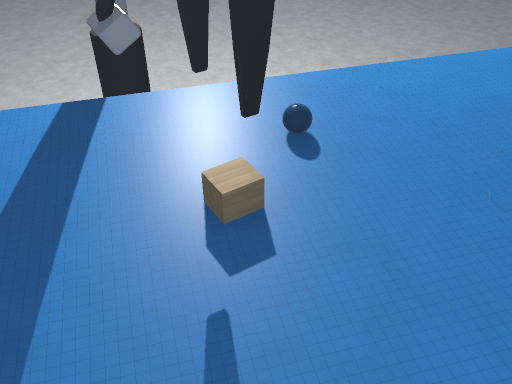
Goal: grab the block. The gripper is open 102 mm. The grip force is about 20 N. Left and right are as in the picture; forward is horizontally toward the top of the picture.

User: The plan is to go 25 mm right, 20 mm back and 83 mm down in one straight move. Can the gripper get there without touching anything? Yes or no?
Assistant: Yes
